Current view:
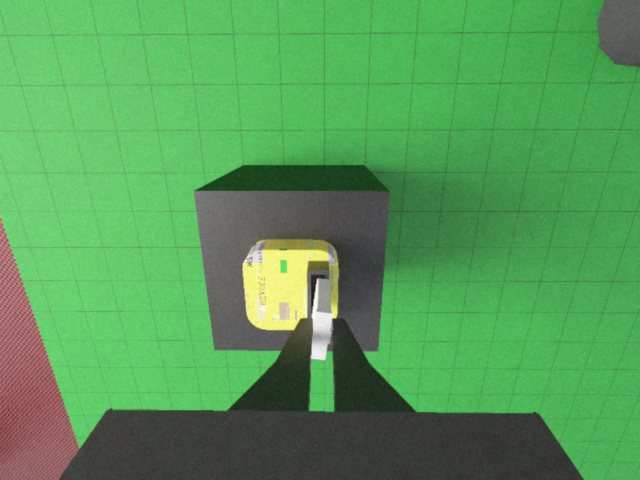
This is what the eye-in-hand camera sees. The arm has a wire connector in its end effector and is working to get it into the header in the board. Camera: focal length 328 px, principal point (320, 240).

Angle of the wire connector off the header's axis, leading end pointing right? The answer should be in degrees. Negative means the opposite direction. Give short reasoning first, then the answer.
Leading end at (321, 298)
20 mm back along its center line: (320, 323)
If it were straight, that would be at (321, 320)
The difference has a component of 0.2 px left
At about 2.16 px/mm, that's 0.2 / 2.16 = 0.1 mm
Its rear end leans asin(0.1 / 20) = 0° that way
=> 0
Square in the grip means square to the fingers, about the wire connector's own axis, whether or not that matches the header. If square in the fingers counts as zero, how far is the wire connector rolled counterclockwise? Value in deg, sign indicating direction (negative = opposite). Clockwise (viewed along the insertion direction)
-7
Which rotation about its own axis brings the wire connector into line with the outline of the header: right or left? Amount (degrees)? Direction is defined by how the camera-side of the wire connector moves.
Left, 7°
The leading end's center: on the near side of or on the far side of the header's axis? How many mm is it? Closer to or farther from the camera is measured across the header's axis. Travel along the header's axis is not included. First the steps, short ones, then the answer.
Leading end at (321, 298), header at (318, 295)
Gap along the axis ≈ 1.6 mm
Pushed straight in, it lands at (321, 297)
Its miss has a component of 1.4 px to the far side
Scale that way ≈ 1.69 px/mm
Offset = 1.4 / 1.69 = 0.8 mm
=> Far side, 0.8 mm
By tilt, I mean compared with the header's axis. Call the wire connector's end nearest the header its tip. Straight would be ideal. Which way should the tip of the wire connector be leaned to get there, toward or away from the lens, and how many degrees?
Away from the lens, 4°
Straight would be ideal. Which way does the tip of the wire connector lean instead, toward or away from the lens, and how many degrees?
Toward the lens, 4°
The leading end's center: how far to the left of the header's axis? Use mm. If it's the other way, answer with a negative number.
-1.7
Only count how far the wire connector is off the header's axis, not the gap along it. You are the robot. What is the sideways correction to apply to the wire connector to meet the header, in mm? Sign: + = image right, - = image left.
-1.7 mm
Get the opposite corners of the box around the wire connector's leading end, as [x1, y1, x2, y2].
[312, 278, 330, 318]
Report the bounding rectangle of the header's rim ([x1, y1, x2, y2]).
[310, 274, 325, 315]
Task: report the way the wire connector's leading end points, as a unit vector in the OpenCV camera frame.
[0.02, -0.40, 0.92]
